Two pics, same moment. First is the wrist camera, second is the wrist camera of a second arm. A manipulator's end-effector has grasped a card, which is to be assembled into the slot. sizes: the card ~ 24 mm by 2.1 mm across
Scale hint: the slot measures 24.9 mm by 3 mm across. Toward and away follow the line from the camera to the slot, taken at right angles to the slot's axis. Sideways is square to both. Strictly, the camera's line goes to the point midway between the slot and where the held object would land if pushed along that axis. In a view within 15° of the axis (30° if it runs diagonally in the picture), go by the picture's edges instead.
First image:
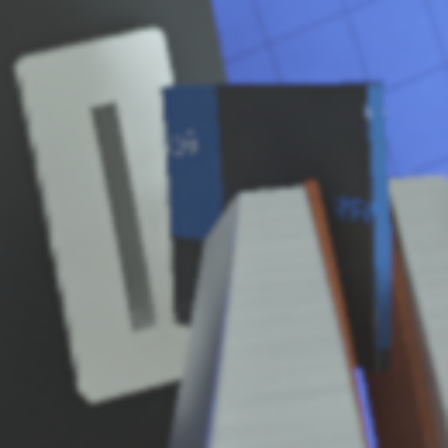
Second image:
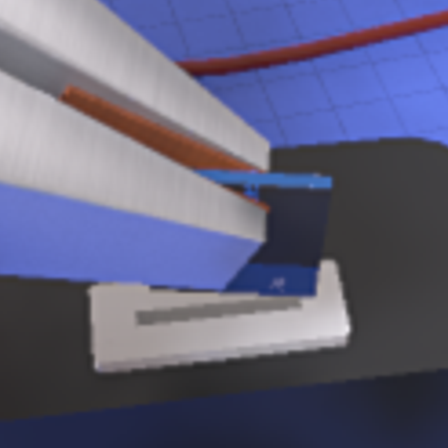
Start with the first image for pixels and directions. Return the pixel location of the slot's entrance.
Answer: (125, 218)
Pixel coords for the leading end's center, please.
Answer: (175, 204)
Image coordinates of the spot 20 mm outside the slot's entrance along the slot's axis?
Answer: (184, 254)
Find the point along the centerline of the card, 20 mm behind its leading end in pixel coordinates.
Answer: (295, 218)
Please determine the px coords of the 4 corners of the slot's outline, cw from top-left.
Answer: (89, 107), (116, 100), (158, 326), (132, 332)
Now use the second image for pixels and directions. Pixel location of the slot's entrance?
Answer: (219, 309)
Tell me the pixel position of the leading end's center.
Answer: (233, 288)
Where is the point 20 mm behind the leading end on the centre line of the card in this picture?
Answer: (237, 222)
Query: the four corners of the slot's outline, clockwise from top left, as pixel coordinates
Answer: (135, 311), (299, 294), (302, 308), (136, 326)
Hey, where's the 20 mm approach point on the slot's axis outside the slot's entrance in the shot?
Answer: (214, 217)
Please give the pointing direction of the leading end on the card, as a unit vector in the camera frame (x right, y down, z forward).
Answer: [-0.16, 0.51, 0.85]
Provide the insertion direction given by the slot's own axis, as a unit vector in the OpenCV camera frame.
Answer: [-0.08, 0.72, 0.69]
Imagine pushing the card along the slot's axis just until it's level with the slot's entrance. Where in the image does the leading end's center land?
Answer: (235, 325)
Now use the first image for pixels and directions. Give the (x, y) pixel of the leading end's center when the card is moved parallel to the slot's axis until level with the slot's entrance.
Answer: (151, 192)
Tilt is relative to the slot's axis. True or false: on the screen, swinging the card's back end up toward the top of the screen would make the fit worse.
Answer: True
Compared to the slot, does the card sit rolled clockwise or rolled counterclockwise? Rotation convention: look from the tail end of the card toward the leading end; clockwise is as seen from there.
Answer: clockwise
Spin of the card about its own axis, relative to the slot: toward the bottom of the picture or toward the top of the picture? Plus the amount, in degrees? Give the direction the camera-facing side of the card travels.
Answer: 9° up
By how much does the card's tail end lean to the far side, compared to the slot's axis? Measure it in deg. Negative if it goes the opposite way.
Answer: 11
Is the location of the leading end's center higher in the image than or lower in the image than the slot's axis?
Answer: higher
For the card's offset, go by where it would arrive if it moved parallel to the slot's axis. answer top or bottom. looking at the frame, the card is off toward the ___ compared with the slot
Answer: top
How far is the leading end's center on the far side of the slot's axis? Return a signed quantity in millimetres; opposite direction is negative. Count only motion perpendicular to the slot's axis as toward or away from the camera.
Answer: 1.2
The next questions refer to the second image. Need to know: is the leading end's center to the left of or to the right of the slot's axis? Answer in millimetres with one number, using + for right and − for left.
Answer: 2.3
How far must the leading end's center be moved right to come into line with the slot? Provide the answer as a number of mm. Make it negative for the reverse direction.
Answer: -2.3
